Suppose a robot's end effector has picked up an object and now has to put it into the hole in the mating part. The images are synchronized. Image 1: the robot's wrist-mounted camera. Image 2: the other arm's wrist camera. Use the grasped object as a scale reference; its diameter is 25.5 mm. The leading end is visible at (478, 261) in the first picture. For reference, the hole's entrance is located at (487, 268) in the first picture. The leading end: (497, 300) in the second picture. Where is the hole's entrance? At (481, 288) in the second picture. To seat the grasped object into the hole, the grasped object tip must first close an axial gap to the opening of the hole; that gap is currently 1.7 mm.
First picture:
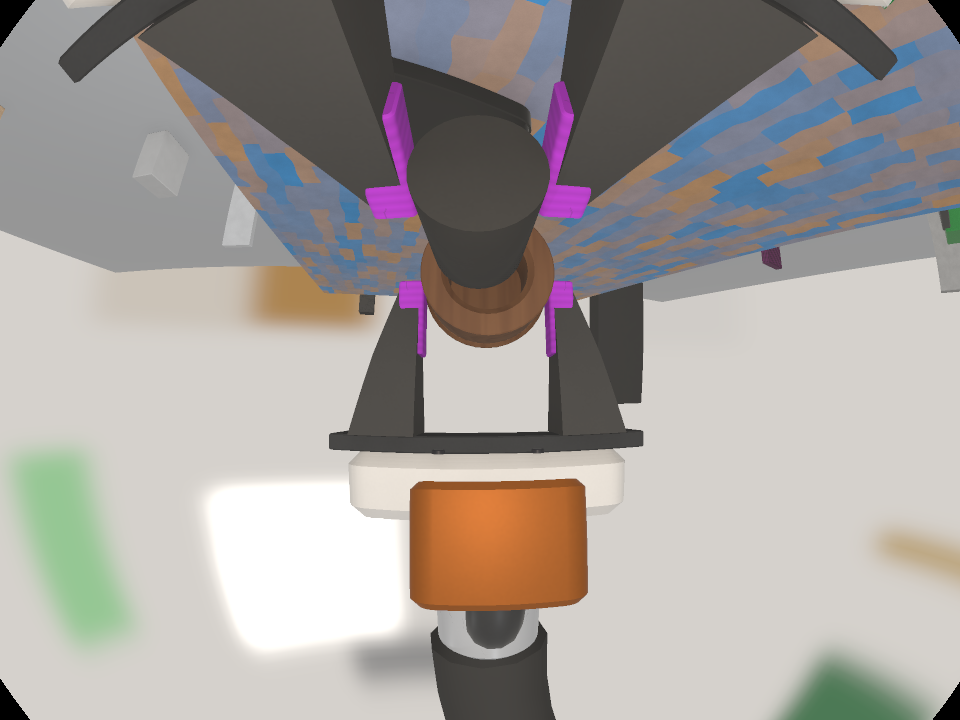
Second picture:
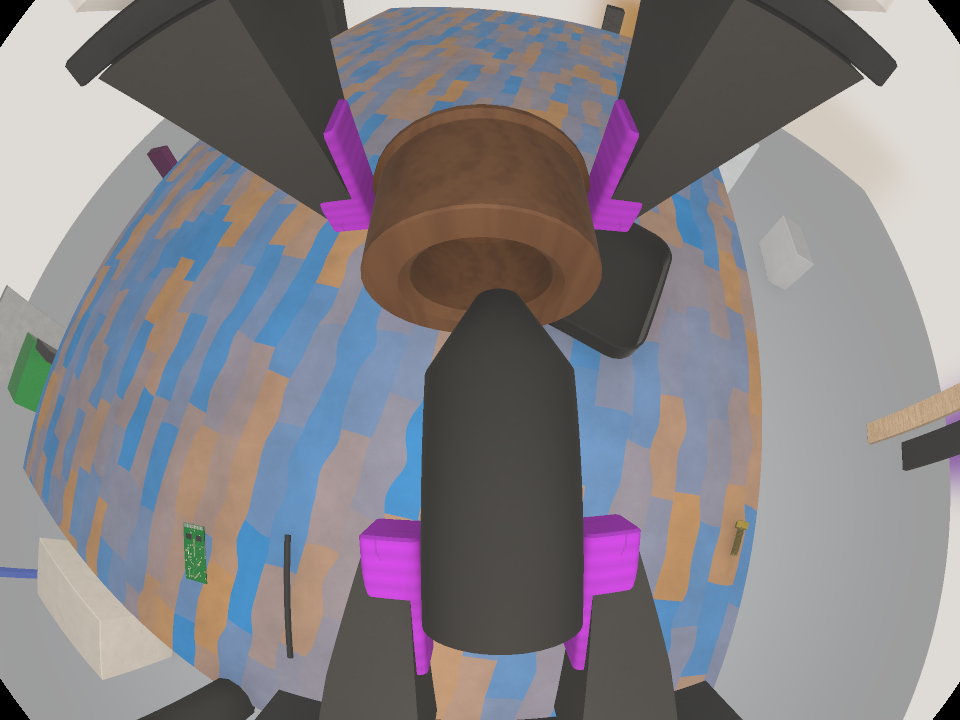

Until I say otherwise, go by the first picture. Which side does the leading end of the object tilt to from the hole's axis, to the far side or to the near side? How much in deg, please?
far side, 2 degrees

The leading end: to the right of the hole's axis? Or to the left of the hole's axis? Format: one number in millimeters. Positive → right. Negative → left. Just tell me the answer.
-3

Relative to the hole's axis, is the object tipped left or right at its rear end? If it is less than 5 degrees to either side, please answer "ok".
ok

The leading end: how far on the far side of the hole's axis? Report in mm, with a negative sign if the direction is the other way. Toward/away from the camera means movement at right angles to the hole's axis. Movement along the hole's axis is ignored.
1
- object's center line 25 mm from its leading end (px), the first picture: (478, 233)
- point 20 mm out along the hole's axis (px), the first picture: (489, 244)
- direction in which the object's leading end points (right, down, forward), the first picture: [-0.01, 0.03, 1.00]
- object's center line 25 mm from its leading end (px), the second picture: (500, 434)
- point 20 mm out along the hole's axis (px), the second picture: (481, 393)
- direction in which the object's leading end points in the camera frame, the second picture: [-0.01, -0.94, 0.35]
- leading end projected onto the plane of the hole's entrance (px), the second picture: (497, 292)
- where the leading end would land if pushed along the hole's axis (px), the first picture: (478, 263)
